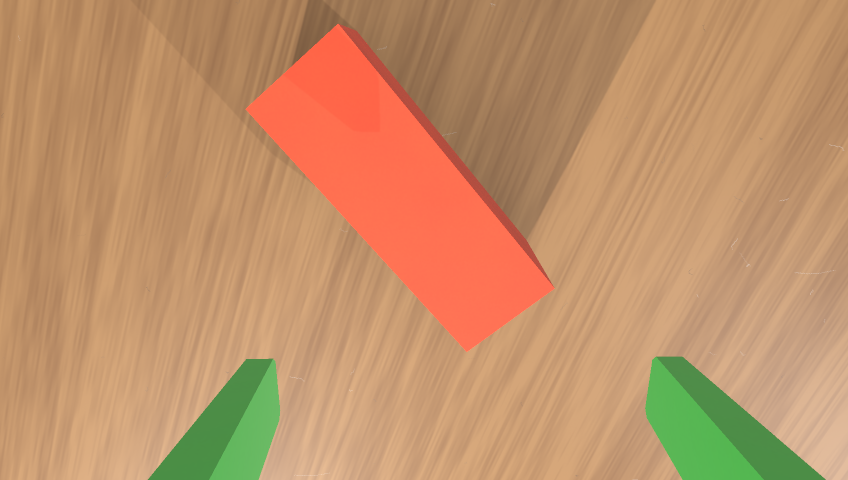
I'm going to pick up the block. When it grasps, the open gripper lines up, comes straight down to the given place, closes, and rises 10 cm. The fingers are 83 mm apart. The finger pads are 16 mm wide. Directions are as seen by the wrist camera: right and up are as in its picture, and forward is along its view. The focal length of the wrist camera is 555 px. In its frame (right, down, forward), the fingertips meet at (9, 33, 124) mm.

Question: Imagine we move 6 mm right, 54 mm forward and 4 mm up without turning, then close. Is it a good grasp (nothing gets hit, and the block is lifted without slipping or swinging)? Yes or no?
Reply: No

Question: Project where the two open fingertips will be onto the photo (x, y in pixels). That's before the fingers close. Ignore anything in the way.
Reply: (341, 328) and (599, 326)

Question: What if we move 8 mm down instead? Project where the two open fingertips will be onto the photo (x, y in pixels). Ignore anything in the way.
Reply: (277, 423) and (648, 420)

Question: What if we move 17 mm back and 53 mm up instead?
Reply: (254, 136) and (683, 135)
